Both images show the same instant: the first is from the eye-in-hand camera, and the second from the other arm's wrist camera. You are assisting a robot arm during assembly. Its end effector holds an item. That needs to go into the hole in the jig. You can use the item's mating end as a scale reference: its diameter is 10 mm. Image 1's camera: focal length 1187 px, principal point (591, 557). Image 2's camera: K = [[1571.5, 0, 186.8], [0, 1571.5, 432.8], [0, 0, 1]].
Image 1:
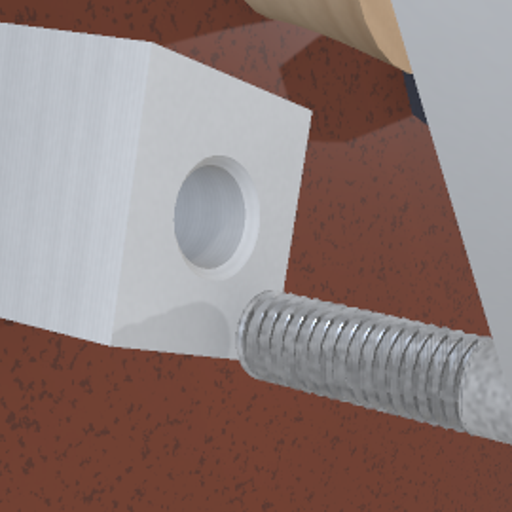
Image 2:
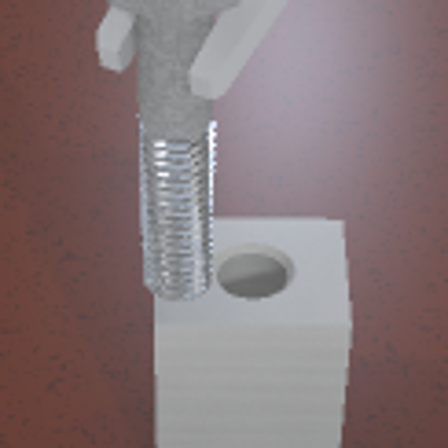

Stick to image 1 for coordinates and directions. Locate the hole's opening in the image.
(218, 219)
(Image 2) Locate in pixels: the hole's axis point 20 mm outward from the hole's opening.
(256, 158)
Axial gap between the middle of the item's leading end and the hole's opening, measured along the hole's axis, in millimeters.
3.2 mm
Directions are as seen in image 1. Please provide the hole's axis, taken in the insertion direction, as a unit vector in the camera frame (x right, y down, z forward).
[-0.89, -0.26, 0.37]
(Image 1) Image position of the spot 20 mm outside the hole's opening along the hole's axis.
(379, 251)
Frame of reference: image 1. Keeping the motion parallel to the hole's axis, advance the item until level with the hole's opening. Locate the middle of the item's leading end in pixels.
(241, 329)
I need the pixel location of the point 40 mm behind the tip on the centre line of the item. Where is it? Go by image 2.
(175, 34)
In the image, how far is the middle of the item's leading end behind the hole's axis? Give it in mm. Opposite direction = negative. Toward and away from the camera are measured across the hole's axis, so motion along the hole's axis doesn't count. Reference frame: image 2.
-6.1
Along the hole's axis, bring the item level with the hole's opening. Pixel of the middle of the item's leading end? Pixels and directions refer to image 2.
(178, 296)
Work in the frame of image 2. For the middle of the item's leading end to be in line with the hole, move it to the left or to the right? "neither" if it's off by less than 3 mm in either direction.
right
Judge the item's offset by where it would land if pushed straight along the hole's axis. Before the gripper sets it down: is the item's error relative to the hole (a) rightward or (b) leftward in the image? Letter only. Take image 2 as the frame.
b
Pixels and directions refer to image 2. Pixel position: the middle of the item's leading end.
(178, 280)
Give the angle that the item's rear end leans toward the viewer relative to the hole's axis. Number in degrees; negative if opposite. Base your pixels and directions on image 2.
0
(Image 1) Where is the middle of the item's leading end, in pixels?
(264, 334)
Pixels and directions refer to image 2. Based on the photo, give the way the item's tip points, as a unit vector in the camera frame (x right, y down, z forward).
[0.00, 0.69, 0.72]
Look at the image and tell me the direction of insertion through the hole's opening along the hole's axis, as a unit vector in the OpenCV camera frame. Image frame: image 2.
[0.00, 0.69, 0.72]
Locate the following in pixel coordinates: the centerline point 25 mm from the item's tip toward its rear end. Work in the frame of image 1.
(462, 381)
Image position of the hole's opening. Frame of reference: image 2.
(252, 270)
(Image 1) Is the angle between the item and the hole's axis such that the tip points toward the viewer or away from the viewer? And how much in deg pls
0 degrees
